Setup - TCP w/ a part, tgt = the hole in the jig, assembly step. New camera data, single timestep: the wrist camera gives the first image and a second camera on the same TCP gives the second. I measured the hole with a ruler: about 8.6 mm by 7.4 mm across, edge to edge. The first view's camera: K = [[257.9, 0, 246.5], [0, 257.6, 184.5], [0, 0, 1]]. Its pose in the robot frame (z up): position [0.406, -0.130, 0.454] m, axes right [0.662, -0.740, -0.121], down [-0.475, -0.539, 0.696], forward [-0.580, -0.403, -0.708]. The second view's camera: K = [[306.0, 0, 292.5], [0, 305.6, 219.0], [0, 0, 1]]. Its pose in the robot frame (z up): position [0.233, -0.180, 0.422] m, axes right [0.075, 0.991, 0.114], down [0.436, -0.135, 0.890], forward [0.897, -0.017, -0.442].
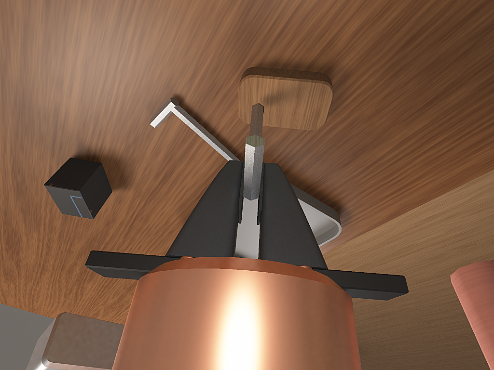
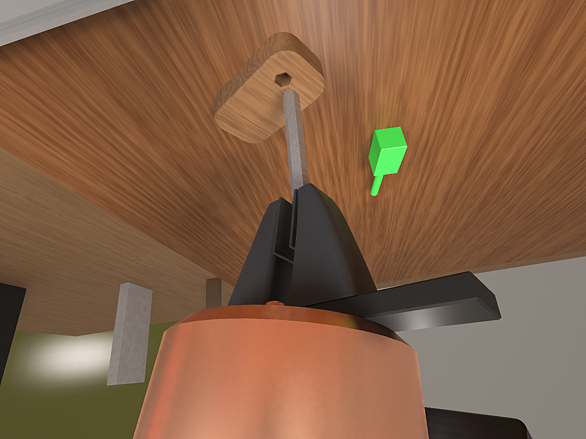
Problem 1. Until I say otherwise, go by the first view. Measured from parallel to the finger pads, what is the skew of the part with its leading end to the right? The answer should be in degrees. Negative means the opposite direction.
0
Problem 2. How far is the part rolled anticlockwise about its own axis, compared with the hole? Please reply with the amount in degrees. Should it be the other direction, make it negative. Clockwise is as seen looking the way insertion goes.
0
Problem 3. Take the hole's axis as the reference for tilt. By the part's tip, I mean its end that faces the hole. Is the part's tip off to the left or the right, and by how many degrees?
The left, 3°
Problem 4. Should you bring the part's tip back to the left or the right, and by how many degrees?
The right, 3°
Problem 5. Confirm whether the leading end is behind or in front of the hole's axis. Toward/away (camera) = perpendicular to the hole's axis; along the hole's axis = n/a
In front
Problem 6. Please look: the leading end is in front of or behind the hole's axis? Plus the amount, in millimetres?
3.9 mm in front
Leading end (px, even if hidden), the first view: (257, 109)
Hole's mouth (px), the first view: (258, 109)
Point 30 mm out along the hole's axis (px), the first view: (253, 134)
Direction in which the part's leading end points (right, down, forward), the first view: [0.07, -0.70, 0.71]
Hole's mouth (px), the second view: (283, 81)
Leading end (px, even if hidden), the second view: (290, 95)
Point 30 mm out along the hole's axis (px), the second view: (290, 128)
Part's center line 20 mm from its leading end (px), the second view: (294, 128)
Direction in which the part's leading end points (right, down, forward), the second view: [-0.08, -0.91, 0.41]
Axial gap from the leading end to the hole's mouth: 7.0 mm
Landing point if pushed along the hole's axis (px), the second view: (289, 85)
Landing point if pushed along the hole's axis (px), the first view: (258, 104)
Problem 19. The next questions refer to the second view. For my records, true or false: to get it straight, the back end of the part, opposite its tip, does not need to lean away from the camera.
True
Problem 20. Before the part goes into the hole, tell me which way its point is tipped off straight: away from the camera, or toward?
Toward
